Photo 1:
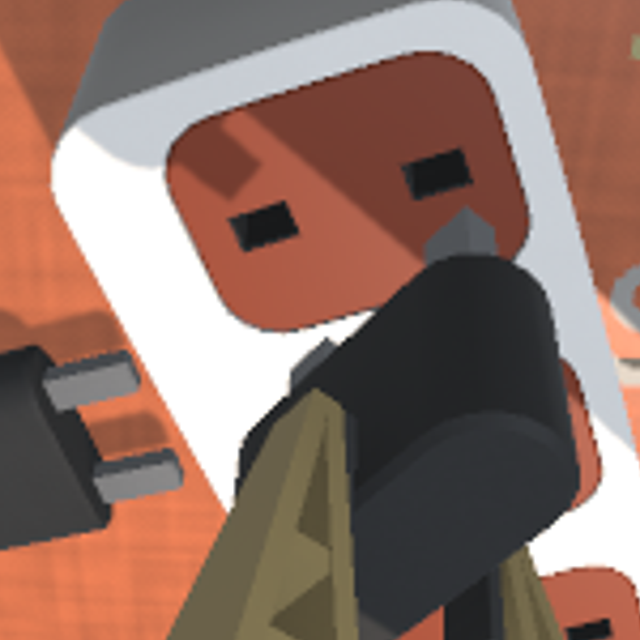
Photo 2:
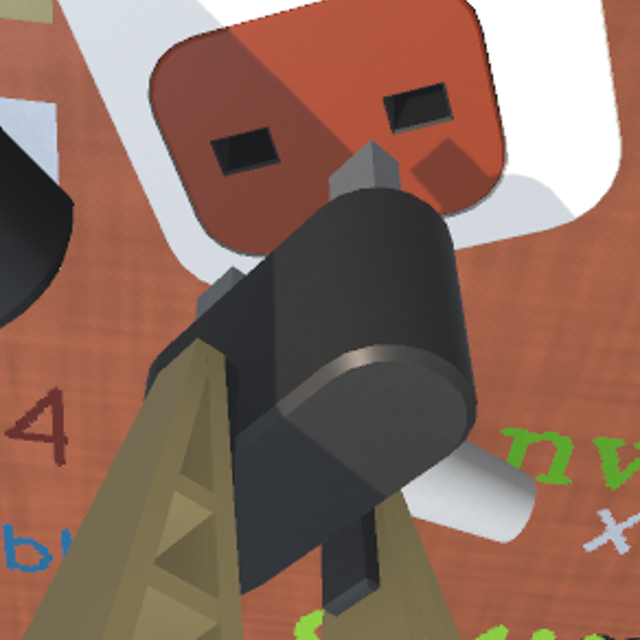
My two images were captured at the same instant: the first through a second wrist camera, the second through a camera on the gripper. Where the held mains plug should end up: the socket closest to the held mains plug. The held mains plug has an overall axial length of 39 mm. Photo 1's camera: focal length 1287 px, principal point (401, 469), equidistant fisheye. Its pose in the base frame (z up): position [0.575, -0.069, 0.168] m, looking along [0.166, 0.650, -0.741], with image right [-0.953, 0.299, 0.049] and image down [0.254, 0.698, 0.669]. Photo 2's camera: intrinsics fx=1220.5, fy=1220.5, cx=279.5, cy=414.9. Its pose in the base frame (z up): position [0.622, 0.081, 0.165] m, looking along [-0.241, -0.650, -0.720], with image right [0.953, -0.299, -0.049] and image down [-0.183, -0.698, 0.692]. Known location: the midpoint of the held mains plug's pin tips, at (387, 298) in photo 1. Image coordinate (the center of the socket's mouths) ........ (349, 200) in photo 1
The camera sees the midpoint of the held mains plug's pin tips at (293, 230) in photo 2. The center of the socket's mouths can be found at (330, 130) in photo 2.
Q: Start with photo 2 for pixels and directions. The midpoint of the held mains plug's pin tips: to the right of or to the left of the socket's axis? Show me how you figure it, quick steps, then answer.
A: Leading end at (293, 230), socket at (330, 130)
Gap along the axis ≈ 21.2 mm
Pushed straight in, it lands at (300, 129)
Its miss has a component of 30.1 px to the left
Scale that way ≈ 8.14 px/mm
Offset = 30.1 / 8.14 = 3.7 mm
Answer: Left

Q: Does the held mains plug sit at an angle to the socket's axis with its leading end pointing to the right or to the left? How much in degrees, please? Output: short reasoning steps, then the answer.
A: Leading end at (293, 230)
30 mm back along its center line: (291, 418)
If it were straight, that would be at (279, 419)
The difference has a component of 11.7 px to the right
At about 10.79 px/mm, that's 11.7 / 10.79 = 1.1 mm
Its rear end leans asin(1.1 / 30) = 2° that way, so its leading end points to the left
Answer: Left, 2°

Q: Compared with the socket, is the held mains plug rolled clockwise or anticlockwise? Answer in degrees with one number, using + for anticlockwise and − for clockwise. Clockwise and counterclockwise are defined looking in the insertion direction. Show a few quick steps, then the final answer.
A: Across its leading end, its midline runs from (279, 220) to (306, 240)
Matched to the socket, that would run from (287, 216) to (298, 244)
So it's rolled about 31° anticlockwise
Answer: 31

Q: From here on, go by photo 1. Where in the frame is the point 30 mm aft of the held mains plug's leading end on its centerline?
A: (389, 491)

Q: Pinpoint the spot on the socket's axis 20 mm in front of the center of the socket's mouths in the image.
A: (352, 293)

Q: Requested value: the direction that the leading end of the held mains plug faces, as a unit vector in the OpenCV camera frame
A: [-0.01, -0.67, 0.74]

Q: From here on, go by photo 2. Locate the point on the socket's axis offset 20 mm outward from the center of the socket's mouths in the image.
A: (326, 225)

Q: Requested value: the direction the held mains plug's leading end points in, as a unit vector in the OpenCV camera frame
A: [0.01, -0.69, 0.72]

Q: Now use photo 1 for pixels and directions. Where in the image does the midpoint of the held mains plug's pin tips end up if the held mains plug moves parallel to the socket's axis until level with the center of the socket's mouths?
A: (380, 199)
